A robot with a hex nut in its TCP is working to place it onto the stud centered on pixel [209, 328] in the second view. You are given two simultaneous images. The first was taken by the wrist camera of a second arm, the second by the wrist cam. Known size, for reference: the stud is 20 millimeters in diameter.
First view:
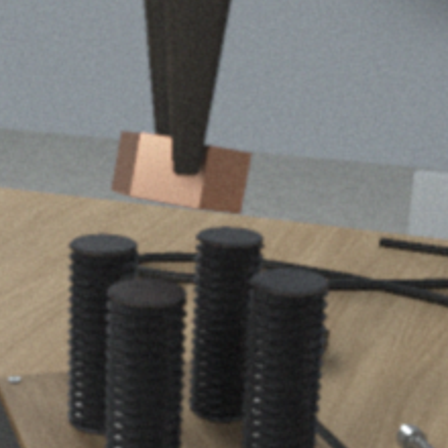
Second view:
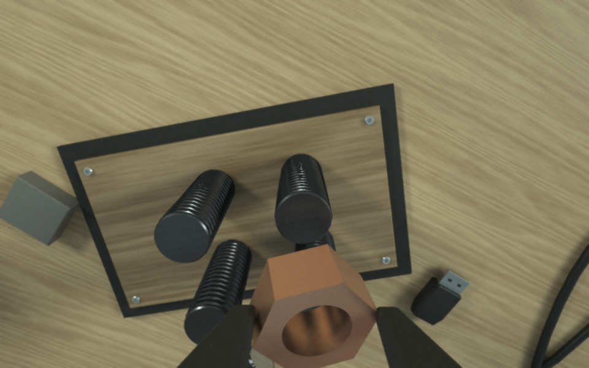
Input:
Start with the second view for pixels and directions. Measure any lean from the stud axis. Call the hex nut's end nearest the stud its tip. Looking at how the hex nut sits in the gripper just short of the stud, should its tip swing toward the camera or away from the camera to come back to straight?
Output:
Its tip should swing 8° away from the camera.
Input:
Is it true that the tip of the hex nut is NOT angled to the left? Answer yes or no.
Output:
no
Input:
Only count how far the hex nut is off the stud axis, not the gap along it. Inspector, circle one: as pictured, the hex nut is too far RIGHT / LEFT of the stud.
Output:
Right
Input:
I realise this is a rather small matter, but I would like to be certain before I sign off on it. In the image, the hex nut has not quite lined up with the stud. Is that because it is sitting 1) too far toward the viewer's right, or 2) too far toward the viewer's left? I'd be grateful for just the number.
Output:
1
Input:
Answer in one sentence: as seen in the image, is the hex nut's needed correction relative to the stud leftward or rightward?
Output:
Its needed correction is leftward.
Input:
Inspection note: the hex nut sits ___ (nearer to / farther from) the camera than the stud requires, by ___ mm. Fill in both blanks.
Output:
Nearer to, 31 mm
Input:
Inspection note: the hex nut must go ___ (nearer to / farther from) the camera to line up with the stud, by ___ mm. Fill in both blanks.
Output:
Farther from, 31 mm
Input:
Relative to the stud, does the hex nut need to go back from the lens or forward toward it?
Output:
Back from the lens, 31 mm.
